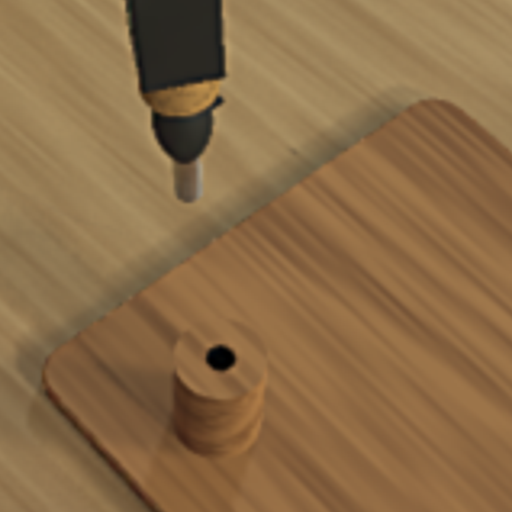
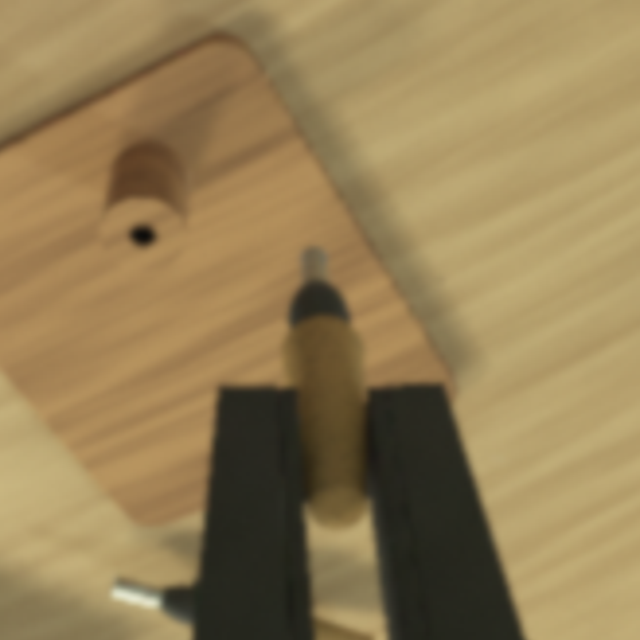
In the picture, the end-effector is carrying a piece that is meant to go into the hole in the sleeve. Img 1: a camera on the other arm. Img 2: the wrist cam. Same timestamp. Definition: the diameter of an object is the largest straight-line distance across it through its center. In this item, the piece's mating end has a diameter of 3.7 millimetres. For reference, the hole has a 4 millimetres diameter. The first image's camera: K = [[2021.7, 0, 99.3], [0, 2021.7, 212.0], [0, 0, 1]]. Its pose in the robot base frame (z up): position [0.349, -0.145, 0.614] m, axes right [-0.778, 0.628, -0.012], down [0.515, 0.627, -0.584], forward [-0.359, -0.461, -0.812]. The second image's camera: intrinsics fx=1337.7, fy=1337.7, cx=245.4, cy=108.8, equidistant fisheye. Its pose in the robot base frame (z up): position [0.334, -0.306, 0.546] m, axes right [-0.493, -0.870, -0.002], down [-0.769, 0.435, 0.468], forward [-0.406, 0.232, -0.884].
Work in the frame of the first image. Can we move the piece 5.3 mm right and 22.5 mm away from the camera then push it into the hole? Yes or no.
No. That move goes the wrong way. Swing the piece's back end 4.3° right, pivoting on its tip. Shift the piece 5.3 mm right and 22.5 mm toward the camera. Then slide it straight in.

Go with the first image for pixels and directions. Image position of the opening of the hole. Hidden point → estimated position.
[220, 358]

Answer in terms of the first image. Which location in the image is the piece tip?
[188, 192]

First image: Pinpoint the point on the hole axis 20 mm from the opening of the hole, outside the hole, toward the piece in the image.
[226, 270]

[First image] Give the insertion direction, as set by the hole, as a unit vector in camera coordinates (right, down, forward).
[0.01, 0.58, 0.81]

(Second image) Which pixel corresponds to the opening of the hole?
[143, 235]

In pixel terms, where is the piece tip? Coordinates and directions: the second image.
[312, 257]

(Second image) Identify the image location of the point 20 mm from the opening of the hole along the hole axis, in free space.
[132, 323]

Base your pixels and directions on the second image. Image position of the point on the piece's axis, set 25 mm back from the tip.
[323, 362]

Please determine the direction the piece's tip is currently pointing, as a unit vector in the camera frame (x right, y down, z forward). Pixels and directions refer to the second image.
[-0.01, -0.40, 0.92]

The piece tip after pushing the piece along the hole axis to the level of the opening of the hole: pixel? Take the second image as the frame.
[311, 236]

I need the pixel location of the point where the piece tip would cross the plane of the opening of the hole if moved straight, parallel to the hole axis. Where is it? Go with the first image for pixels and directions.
[187, 213]
